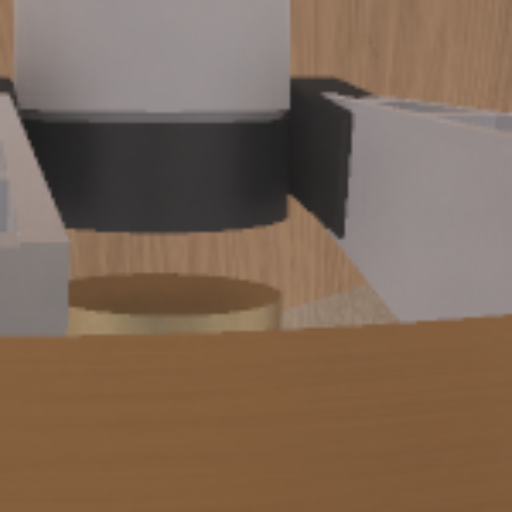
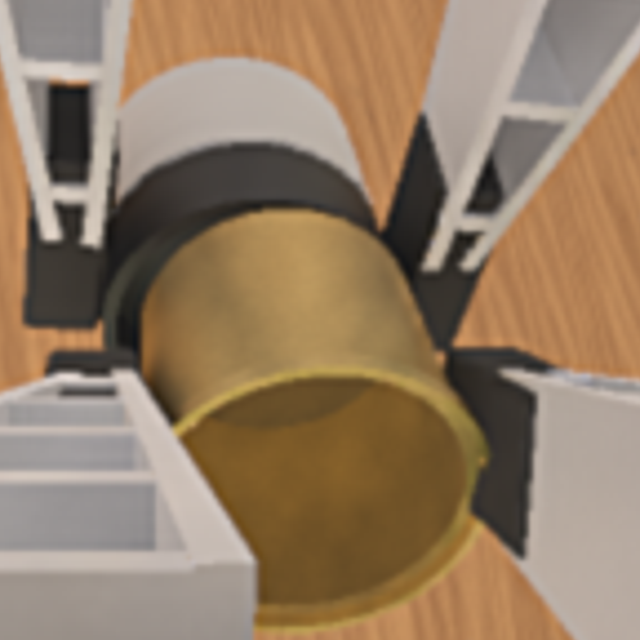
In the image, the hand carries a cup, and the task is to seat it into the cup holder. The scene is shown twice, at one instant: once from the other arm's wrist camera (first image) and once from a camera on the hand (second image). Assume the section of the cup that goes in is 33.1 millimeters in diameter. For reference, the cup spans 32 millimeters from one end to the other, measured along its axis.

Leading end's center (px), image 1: (162, 292)
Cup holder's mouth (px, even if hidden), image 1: (150, 213)
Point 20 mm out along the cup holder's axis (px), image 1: (147, 348)
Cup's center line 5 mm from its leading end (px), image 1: (161, 327)
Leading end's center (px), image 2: (276, 326)
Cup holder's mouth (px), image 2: (253, 327)
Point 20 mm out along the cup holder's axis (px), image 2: (270, 430)
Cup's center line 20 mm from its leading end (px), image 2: (298, 435)
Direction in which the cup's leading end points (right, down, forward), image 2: [0.04, -0.60, 0.80]
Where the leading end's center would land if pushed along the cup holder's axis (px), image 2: (267, 278)
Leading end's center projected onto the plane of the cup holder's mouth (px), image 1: (164, 221)
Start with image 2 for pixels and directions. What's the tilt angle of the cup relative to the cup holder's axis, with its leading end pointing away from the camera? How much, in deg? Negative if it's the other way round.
1.2
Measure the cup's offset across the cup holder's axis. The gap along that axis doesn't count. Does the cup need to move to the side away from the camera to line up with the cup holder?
Yes
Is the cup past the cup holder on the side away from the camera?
No
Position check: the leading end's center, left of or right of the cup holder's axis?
Right
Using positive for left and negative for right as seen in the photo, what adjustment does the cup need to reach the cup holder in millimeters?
+3 mm
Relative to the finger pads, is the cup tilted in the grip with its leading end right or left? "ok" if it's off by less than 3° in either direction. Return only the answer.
ok
